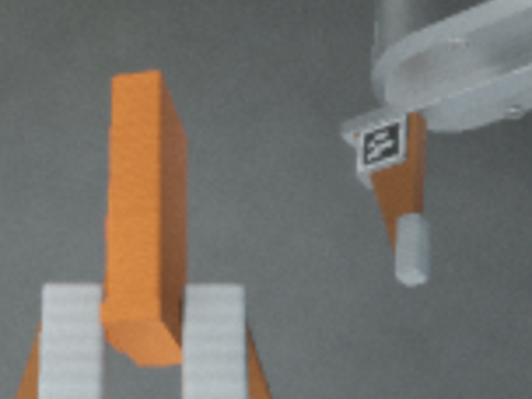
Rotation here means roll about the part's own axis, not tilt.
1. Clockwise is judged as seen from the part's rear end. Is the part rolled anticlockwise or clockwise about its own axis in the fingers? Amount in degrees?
Anticlockwise, 12.9°

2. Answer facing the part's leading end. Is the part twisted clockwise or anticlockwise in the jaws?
Clockwise

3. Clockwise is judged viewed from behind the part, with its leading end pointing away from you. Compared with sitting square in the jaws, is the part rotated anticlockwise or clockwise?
Anticlockwise
